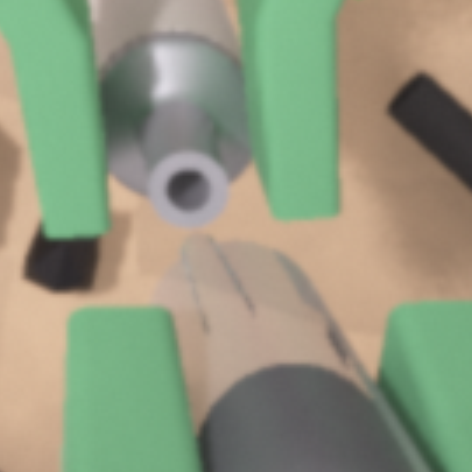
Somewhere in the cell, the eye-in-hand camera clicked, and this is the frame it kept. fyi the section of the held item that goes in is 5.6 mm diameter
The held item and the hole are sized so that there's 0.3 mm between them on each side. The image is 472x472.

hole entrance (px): (188, 190)
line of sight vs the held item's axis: 25 degrees
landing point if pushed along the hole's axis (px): (180, 154)
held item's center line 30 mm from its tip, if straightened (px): (233, 422)
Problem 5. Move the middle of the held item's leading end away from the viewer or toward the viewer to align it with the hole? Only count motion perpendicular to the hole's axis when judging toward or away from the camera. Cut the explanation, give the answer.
away
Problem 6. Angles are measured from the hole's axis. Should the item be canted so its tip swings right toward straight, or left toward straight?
Right
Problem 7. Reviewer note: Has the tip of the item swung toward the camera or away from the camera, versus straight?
The tip has swung 5° away from the camera.
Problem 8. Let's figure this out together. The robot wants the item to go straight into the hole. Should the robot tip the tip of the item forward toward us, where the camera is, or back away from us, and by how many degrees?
Forward toward us, 5 degrees.
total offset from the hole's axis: 5 mm
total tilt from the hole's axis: 8 degrees
